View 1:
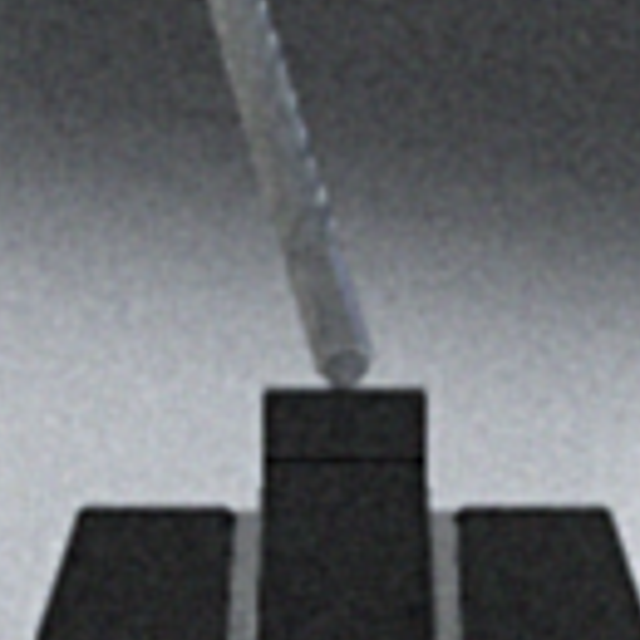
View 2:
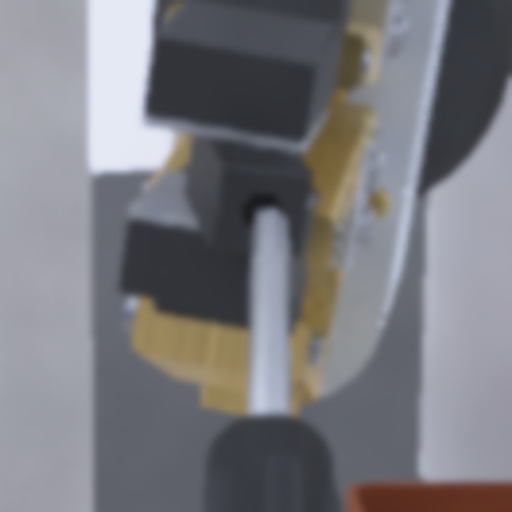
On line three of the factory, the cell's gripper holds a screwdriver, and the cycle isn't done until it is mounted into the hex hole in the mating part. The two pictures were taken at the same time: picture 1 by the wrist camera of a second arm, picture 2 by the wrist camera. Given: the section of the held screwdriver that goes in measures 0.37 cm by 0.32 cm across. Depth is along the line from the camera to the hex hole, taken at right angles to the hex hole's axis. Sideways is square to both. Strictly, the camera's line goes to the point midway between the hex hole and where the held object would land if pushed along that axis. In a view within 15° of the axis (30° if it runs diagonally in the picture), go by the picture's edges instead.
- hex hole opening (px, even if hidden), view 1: (344, 437)
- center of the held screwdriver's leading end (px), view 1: (347, 368)
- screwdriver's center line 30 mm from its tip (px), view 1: (258, 76)
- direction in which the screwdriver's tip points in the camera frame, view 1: [0.20, 0.64, -0.74]
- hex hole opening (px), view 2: (262, 212)
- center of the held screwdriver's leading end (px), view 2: (270, 223)
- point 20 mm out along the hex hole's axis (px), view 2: (293, 264)
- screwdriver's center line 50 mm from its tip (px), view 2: (269, 482)
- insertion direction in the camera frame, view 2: [-0.18, -0.34, 0.92]
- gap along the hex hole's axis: 5.3 mm
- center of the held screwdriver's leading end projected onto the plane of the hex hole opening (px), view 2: (262, 210)
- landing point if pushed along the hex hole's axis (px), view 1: (347, 437)
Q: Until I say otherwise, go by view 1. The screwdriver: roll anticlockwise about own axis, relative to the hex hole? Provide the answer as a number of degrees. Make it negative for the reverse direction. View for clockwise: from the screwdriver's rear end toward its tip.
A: 20
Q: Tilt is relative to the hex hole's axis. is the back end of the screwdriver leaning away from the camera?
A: yes
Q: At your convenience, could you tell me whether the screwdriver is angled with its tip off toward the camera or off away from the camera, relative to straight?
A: Toward
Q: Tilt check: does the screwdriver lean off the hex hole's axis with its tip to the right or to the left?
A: right
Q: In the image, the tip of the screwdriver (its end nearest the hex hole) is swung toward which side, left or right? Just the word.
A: right
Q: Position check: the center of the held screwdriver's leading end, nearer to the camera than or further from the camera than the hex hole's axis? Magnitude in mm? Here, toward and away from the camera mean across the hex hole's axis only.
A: 0.0 mm
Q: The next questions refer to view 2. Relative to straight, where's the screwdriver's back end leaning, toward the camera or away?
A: It's leaning away from the camera.
